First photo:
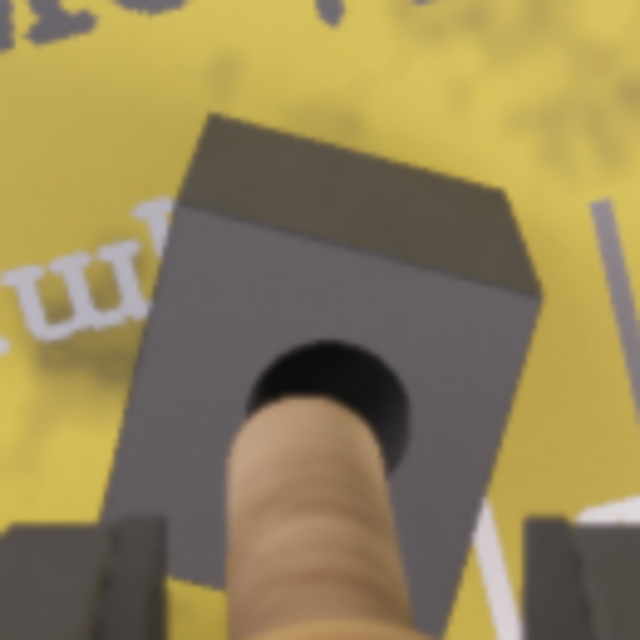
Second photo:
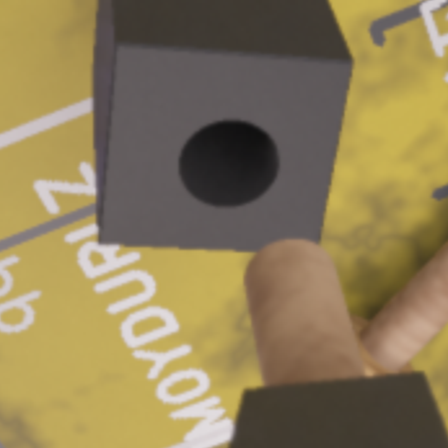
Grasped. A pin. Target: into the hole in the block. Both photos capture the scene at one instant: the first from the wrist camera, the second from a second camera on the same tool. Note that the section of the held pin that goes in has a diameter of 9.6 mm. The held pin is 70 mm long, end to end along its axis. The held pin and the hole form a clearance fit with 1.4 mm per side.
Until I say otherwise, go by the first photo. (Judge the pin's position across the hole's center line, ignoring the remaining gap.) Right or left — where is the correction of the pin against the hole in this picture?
Right

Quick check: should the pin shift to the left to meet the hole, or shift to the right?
It should shift to the right.

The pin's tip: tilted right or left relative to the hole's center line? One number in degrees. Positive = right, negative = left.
-2

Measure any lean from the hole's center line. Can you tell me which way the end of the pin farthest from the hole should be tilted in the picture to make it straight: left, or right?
Left

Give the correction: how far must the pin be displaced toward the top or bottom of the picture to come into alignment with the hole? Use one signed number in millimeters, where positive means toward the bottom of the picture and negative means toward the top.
+3.7 mm

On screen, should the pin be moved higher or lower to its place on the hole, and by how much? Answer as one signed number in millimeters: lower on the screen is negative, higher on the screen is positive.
-3.7 mm

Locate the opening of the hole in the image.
(328, 421)

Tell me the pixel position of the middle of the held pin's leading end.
(305, 472)

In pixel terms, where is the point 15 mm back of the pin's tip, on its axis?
(311, 542)

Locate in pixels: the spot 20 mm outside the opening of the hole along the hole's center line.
(326, 497)

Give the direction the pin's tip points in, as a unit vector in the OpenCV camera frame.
[-0.04, -0.31, 0.95]

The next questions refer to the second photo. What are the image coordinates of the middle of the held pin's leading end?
(289, 276)

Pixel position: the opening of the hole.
(229, 164)

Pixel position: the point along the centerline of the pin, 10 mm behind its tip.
(304, 337)

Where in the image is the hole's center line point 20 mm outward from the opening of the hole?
(247, 255)

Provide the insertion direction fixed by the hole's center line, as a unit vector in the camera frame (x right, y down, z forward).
[-0.15, -0.54, 0.83]

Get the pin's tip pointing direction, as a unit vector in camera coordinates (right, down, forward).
[-0.16, -0.57, 0.80]

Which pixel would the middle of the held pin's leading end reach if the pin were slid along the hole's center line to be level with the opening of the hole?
(258, 150)

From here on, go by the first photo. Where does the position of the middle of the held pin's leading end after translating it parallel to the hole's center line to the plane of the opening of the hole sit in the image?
(310, 372)

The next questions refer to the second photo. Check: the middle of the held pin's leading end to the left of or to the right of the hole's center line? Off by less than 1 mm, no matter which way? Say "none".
Right

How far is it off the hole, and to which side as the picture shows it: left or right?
3.8 mm to the right

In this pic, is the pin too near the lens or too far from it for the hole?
Too near

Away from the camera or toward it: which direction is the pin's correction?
Away from the camera.
